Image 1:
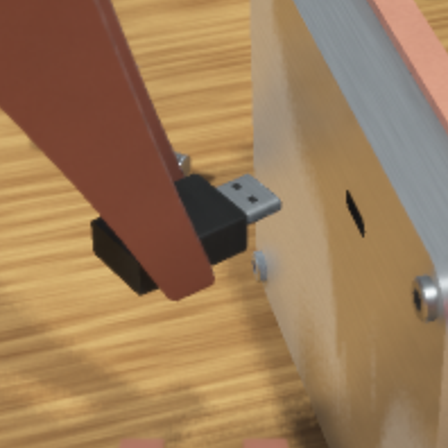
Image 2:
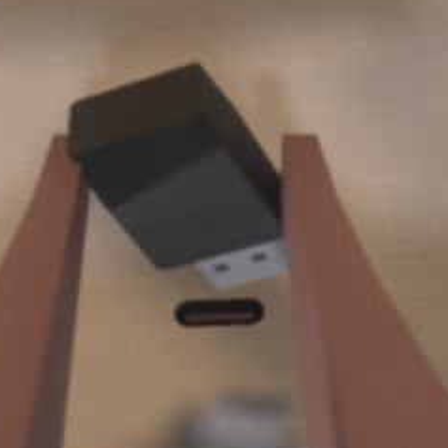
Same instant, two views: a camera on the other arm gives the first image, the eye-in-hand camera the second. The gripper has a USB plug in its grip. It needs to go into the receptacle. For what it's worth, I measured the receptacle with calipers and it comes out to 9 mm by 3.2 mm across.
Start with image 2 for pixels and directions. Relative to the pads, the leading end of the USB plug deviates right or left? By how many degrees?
Right, 25 deg
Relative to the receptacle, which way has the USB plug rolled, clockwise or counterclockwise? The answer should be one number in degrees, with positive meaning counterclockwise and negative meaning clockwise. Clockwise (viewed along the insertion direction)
-1
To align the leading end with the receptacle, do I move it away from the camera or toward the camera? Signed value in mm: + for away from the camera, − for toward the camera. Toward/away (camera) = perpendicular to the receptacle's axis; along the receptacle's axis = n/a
+3.7
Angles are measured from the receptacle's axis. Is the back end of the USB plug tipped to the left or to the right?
left
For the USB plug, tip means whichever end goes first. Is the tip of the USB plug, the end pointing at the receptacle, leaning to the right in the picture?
Yes
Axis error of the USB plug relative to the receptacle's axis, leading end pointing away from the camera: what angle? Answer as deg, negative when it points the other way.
+1
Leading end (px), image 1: (264, 191)
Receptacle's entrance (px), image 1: (355, 213)
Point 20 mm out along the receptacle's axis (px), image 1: (213, 238)
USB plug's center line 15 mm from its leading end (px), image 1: (173, 232)
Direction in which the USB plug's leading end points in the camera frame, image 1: [0.82, -0.41, 0.41]
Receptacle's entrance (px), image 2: (219, 312)
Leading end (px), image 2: (254, 270)
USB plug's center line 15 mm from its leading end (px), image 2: (183, 175)
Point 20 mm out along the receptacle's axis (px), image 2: (211, 182)
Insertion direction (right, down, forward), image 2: [0.05, 0.68, 0.73]
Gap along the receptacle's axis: 11.9 mm
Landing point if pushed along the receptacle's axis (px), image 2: (256, 343)
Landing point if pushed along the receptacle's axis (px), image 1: (348, 177)
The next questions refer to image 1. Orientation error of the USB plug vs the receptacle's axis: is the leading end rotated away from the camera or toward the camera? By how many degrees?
Away, 18 deg
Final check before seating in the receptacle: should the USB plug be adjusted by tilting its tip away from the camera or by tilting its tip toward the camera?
It should be adjusted by tilting its tip 18° toward the camera.
